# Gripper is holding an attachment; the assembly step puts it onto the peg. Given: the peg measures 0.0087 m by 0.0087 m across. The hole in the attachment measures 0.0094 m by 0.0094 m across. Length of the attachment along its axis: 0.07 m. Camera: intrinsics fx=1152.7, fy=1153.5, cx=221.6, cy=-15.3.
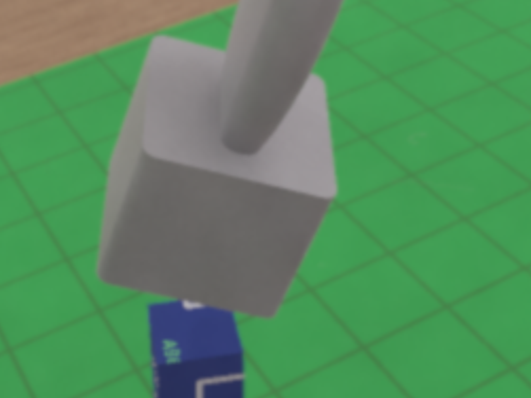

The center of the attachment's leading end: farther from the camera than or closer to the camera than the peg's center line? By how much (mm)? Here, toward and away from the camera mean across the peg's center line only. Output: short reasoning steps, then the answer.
Leading end at [189, 234], peg at [194, 327]
Gap along the axis ≈ 12.0 mm
Pushed straight on, it lands at [193, 327]
Its miss has a component of 0.4 px closer to the camera
Scale that way ≈ 6.97 px/mm
Offset = 0.4 / 6.97 = 0.1 mm
So: closer, 0.1 mm
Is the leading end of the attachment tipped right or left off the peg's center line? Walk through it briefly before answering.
Leading end at [189, 234]
20 mm back along its center line: [253, 80]
If it were straight, that would be at [181, 58]
The difference has a component of 70.6 px right
At about 11.17 px/mm, that's 70.6 / 11.17 = 6.3 mm
Its tail end leans asin(6.3 / 20) = 18° that way, so its leading end points left
So: left
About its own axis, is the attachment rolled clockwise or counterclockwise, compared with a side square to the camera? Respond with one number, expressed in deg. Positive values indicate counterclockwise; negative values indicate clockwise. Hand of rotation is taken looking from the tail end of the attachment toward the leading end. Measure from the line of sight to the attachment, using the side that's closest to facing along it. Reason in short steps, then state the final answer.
Across its leading end, its midline runs from [103, 215] to [273, 254]
Square to the camera, that would run from [107, 200] to [271, 270]
So it's rolled about 15° counterclockwise
So: 15
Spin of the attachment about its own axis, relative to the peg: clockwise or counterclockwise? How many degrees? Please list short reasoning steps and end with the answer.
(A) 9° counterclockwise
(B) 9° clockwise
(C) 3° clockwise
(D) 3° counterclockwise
Across its leading end, its midline runs from [103, 215] to [273, 254]
Matched to the peg, that would run from [102, 225] to [271, 243]
So it's rolled about 9° clockwise
So: B
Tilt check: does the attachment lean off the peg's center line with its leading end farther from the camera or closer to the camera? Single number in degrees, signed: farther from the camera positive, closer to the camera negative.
7
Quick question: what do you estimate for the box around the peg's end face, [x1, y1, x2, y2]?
[147, 293, 243, 364]
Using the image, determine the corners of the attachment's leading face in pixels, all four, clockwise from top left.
[110, 155], [270, 193], [276, 323], [94, 283]
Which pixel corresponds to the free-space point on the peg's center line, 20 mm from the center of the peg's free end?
[186, 167]
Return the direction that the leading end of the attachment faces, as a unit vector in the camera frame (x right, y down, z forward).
[-0.30, 0.80, 0.52]
